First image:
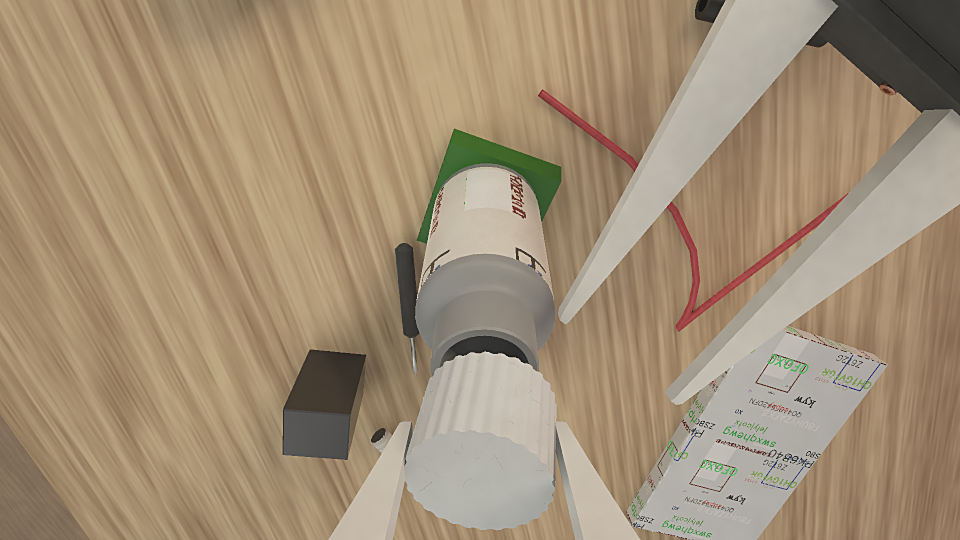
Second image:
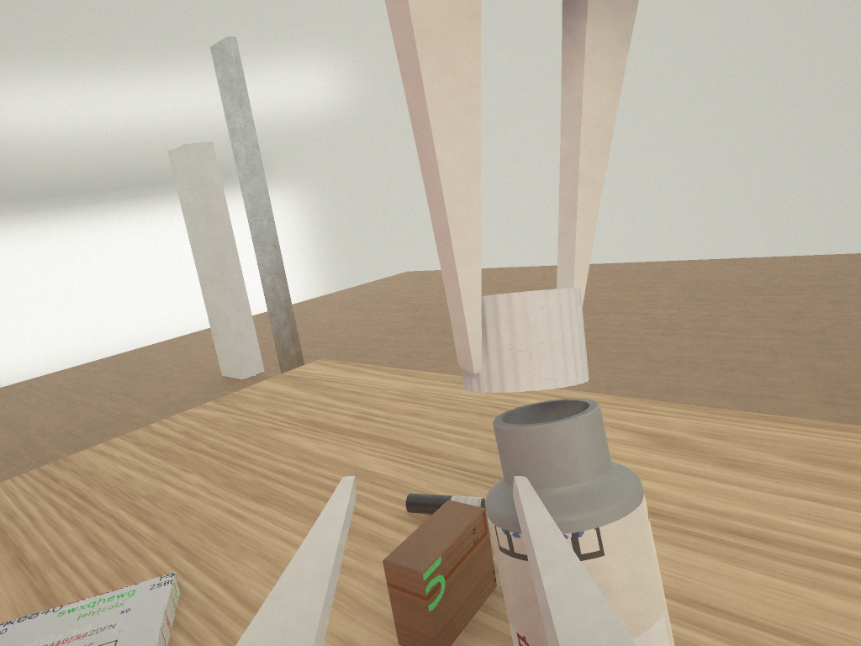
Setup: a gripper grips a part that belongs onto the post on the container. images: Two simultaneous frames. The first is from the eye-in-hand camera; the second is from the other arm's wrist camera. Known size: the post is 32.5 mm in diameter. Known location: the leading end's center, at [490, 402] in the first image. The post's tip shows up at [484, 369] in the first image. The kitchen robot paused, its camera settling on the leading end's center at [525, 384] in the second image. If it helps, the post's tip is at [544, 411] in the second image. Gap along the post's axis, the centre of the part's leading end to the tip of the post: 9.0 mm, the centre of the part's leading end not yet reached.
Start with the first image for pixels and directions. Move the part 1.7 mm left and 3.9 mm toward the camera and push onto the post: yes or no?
No. Swing the part's back end 7 degrees right, pivoting on its leading end. Then make that move, and slide it straight on.
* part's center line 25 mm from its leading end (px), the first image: [478, 475]
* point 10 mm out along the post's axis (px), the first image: [484, 395]
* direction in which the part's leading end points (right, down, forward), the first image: [0.13, -0.52, 0.84]
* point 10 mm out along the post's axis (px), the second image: [538, 379]
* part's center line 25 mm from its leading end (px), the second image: [518, 302]
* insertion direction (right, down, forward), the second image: [0.20, 0.98, 0.02]
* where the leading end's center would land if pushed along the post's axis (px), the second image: [531, 412]
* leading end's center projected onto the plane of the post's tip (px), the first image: [490, 379]

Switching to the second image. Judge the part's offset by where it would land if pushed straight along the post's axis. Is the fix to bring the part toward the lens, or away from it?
Toward the lens, 1.7 mm.

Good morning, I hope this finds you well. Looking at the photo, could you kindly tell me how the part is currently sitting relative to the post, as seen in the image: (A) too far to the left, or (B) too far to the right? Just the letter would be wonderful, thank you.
A

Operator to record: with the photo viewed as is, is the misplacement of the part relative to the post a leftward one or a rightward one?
Leftward
